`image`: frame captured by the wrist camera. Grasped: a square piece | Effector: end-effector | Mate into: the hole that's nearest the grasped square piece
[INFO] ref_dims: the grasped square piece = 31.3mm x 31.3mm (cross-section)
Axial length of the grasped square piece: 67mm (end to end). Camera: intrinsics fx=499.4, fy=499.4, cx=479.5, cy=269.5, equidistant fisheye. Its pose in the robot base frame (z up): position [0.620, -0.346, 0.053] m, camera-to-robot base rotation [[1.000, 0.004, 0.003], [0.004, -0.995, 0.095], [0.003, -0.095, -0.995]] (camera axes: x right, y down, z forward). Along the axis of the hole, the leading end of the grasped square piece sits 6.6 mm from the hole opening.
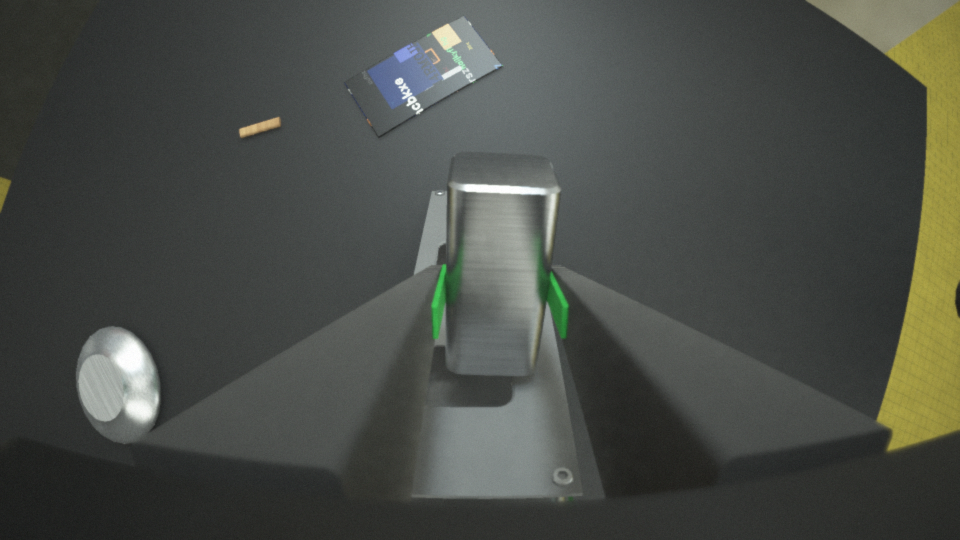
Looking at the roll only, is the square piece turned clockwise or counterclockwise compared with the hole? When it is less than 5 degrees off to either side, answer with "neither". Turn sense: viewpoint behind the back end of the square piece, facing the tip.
neither
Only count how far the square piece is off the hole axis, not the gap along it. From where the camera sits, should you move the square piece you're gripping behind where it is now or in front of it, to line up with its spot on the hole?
In front
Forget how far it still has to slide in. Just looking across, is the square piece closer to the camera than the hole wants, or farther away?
farther away
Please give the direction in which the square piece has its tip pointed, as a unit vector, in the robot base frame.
[-0.04, -0.80, -0.60]
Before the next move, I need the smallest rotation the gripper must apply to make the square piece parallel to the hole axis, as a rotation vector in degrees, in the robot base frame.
[0, -1, 2]
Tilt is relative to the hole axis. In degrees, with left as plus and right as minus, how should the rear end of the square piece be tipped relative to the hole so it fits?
+2°
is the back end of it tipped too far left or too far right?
right
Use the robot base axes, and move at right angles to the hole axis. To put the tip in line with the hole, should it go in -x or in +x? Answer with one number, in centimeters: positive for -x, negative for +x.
0.88
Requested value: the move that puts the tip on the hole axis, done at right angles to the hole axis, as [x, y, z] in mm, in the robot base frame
[-8.8, -3.5, 4.7]
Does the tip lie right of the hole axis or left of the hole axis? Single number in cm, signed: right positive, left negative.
0.87
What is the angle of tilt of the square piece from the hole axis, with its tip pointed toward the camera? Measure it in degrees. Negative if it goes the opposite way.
0
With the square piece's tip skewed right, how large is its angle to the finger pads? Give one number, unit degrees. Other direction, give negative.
-3
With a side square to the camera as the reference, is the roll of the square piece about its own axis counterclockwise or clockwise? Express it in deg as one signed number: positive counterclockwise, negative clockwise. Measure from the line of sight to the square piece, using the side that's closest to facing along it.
4
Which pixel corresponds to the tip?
(490, 347)
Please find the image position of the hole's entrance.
(466, 372)
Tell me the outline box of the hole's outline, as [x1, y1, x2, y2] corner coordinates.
[416, 343, 513, 405]
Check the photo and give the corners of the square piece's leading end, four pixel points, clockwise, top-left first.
(452, 321), (527, 324), (534, 376), (448, 373)
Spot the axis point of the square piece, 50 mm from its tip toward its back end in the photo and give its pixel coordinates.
(499, 220)
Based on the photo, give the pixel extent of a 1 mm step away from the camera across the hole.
1.9
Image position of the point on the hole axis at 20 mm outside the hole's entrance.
(465, 328)
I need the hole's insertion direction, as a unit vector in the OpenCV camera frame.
[0.00, 0.85, 0.52]
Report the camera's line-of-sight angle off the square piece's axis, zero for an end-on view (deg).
50 degrees
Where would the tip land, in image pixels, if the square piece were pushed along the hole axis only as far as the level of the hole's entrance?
(490, 361)
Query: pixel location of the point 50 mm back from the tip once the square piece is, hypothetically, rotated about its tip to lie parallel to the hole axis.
(493, 220)
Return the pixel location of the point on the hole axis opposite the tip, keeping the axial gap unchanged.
(465, 358)
